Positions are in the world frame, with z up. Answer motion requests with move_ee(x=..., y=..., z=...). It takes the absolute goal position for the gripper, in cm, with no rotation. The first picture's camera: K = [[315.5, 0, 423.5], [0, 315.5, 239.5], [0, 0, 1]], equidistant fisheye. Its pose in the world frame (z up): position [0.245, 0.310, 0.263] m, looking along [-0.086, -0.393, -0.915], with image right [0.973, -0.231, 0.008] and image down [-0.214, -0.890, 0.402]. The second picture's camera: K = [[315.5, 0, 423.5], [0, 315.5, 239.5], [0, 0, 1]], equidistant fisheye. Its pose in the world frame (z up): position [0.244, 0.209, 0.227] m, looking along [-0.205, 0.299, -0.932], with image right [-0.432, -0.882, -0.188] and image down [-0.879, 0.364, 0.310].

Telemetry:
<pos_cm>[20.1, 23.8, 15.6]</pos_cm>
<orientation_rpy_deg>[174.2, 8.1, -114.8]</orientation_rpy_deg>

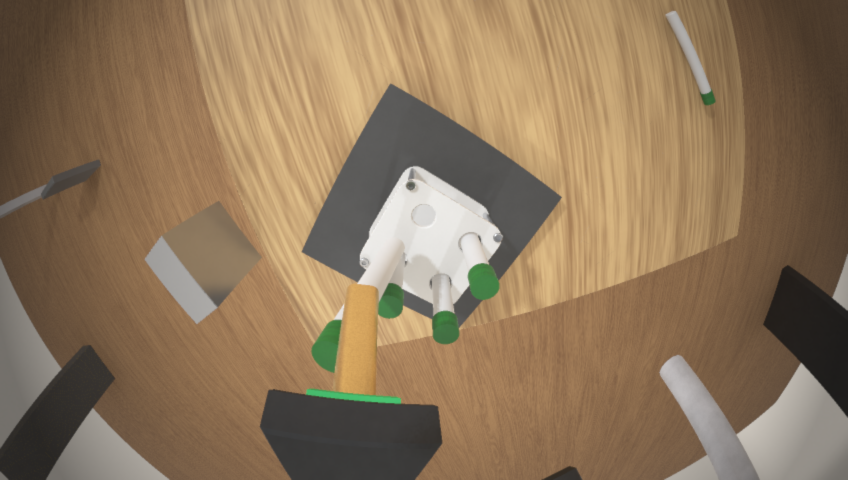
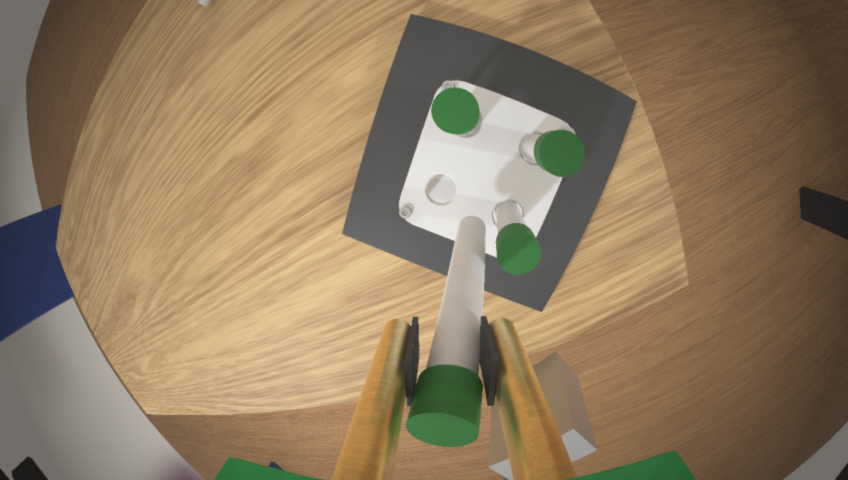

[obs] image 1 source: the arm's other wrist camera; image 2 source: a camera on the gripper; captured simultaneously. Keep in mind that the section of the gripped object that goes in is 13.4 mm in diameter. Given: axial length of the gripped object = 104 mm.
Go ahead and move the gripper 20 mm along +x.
move_ee(x=22.1, y=23.8, z=15.6)
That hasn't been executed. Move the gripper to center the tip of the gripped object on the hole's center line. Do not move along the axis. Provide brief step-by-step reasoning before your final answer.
Now at [20.1, 23.8, 15.6]
Move by [2.1, 0.9, 0.0]
x: 20.1 + 2.1 = 22.2
y: 23.8 + 0.9 = 24.7
z: 15.6 + 0.0 = 15.6
=> move_ee(x=22.2, y=24.7, z=15.6)
